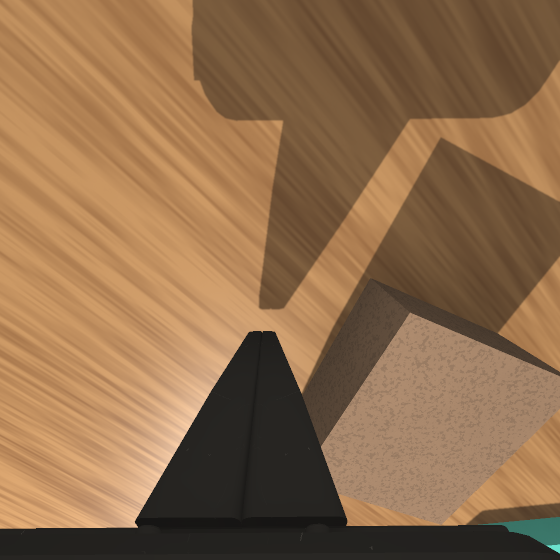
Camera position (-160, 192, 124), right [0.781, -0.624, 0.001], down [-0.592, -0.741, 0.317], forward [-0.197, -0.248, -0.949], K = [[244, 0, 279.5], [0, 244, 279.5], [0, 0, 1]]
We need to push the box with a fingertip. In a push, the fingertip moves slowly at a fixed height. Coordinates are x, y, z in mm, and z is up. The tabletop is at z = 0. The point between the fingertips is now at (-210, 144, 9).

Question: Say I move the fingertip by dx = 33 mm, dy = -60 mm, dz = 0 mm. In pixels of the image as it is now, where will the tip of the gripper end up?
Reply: (374, 376)

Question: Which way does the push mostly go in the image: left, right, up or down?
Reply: right

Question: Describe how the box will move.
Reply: It slides along with almost no turn.

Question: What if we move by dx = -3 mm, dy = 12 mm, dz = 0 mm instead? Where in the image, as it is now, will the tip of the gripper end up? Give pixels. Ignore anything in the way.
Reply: (243, 321)

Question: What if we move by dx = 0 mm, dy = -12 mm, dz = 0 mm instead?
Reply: (275, 349)
